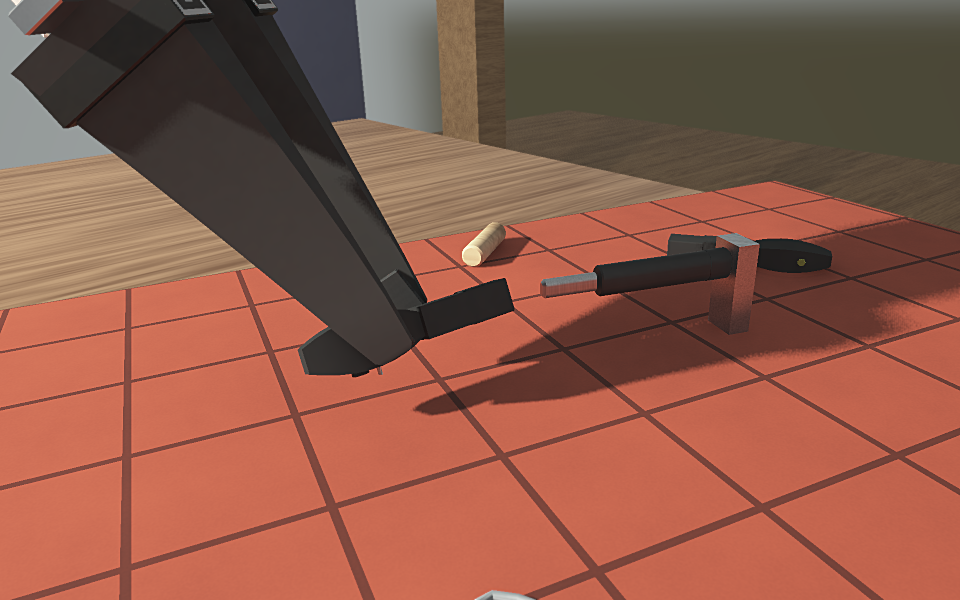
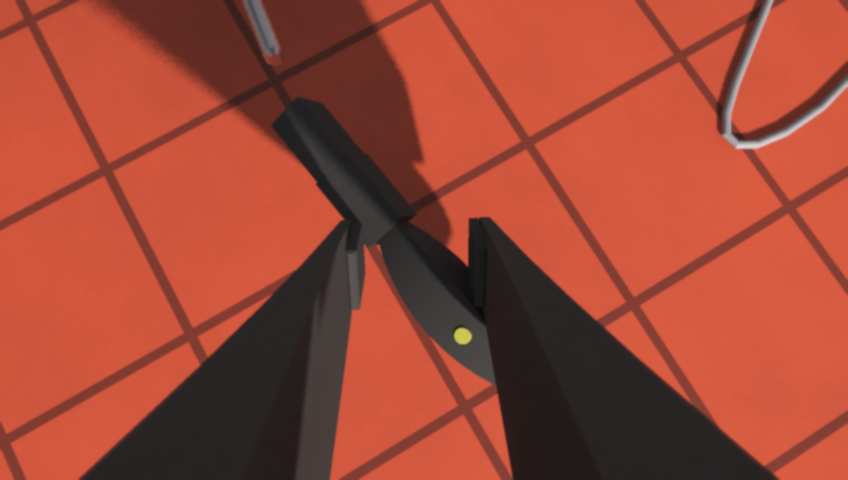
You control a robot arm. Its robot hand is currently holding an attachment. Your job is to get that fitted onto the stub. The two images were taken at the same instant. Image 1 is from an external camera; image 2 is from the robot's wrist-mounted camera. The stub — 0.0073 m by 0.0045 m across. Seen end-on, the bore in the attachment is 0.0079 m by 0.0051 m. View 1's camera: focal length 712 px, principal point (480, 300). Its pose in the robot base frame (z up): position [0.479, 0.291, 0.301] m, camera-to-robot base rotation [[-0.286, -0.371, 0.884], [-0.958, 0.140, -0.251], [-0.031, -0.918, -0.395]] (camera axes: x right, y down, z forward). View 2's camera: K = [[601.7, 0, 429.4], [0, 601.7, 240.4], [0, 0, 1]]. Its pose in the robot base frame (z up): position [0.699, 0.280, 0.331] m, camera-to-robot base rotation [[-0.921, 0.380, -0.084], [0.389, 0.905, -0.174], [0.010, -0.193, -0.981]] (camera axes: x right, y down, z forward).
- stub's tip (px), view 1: (541, 289)
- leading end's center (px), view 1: (504, 295)
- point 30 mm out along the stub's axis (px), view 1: (461, 300)
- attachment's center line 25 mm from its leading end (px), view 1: (444, 315)
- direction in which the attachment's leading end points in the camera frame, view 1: [0.83, -0.28, 0.48]
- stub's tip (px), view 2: (275, 60)
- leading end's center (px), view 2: (296, 113)
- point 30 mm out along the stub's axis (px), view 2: (321, 173)
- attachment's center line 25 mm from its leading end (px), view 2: (364, 195)
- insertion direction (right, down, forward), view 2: [-0.39, -0.90, 0.17]
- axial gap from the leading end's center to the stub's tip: 14.2 mm
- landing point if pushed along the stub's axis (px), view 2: (275, 60)
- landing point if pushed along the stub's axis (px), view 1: (541, 289)

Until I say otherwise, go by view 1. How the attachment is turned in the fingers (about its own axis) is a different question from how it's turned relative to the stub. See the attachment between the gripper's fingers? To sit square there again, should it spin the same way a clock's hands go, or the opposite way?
It should spin the same way as a clock's hands, by 23°.

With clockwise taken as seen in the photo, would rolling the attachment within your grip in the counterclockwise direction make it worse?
Yes

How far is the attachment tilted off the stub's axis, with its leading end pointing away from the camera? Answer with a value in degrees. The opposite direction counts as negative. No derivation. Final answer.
14

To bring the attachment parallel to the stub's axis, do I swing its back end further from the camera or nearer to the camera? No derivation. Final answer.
further

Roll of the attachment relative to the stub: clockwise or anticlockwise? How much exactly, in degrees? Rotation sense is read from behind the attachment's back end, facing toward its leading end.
24 deg anticlockwise

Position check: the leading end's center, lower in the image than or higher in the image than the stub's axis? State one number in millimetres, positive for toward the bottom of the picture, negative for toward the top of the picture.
0.2

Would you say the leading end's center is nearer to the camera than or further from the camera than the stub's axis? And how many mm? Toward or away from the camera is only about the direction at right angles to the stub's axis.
0.2 mm further

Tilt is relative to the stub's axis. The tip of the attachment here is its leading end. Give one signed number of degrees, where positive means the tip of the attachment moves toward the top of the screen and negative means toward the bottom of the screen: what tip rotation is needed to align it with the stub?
-9

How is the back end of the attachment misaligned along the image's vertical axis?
Tilted down
